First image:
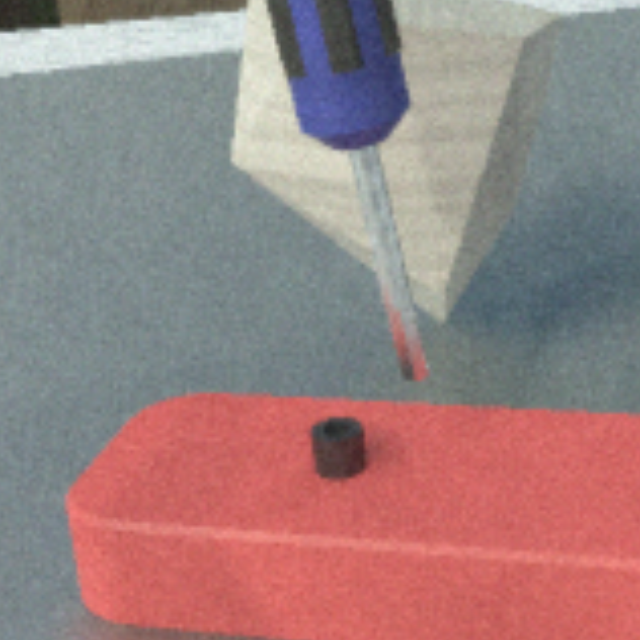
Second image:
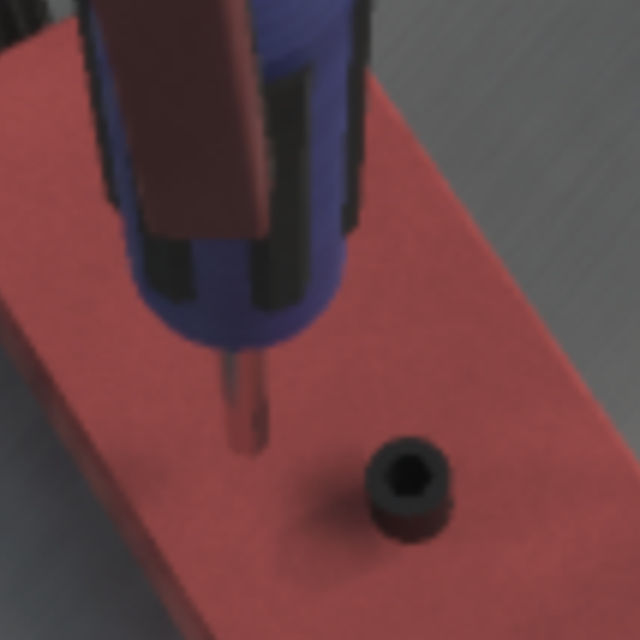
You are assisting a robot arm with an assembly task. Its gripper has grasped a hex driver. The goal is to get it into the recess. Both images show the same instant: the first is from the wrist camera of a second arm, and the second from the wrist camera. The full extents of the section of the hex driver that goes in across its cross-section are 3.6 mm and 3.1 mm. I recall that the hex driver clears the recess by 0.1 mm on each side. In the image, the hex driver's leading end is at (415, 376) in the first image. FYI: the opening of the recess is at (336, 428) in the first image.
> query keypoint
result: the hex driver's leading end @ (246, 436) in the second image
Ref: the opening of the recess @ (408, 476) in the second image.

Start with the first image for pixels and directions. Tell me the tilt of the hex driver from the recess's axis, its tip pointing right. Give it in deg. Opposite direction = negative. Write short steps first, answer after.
Tip at (415, 376)
30 mm back along its center line: (362, 148)
If it were straight, that would be at (396, 144)
The difference has a component of 33.6 px left
At about 8.54 px/mm, that's 33.6 / 8.54 = 3.9 mm
Its rear end leans asin(3.9 / 30) = 7° that way, so its tip points right
=> 7
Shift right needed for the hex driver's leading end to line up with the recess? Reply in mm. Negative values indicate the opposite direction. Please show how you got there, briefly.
Tip at (415, 376), recess at (336, 428)
Gap along the axis ≈ 3.0 mm
Pushed straight in, it lands at (417, 398)
Its miss has a component of 83.4 px right
Scale that way ≈ 8.17 px/mm
Offset = 83.4 / 8.17 = 10.2 mm
=> -10.2
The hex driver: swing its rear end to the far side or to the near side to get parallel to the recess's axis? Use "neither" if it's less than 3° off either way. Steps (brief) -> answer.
If it were straight, the hex driver would be seen about 65° from end-on
It's seen about 66° from end-on
Its rear end leans 66 - 65 = 1° to the far side, so its tip points to the near side
=> neither
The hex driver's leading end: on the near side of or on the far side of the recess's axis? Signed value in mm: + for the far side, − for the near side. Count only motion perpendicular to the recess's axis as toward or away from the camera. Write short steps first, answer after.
The first image: tip at (415, 376), recess at (336, 428)
The second image: tip at (246, 436), recess at (408, 476)
Let g be the gap along the axis, d the offset away from the first image's camera, and s the offset to the right in the first image
s ≈ 10.2 mm
In the first image it looks 5.4 mm out along the axis: 0.89 g + 0.45 d - 0.01 s = 5.4
In the second image it looks 4.0 mm out along the axis: 0.42 g - 0.63 d + 0.65 s = 4.0
Solving: g = 3.0 mm, d = 6.2 mm
=> 6.2
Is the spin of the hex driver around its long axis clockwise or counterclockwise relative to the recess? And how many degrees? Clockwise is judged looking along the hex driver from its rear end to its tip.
Unclear from this view: probably between 32° clockwise and 1° clockwise. A closer look or another angle would help.
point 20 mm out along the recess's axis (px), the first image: (320, 275)
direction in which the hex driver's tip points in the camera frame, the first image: [0.22, 0.91, 0.35]
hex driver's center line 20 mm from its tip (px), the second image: (241, 334)
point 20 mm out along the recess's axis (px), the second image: (395, 350)
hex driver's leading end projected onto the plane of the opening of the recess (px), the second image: (250, 454)
